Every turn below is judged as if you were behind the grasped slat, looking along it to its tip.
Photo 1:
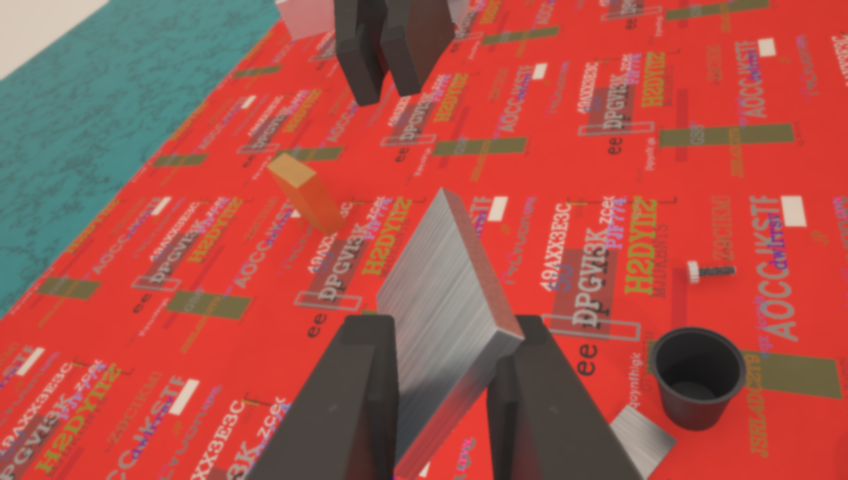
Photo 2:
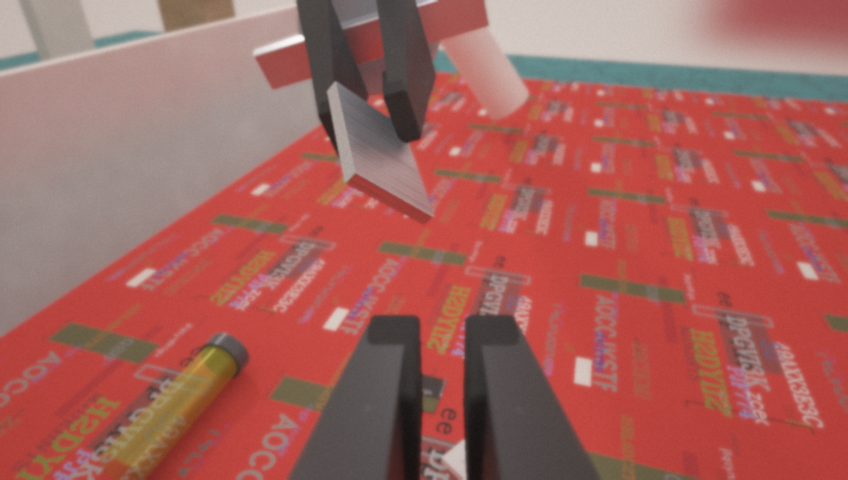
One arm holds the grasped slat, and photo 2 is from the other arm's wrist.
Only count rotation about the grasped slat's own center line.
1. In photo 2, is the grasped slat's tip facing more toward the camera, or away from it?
toward

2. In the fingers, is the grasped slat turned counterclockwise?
no

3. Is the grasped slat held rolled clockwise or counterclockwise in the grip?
clockwise
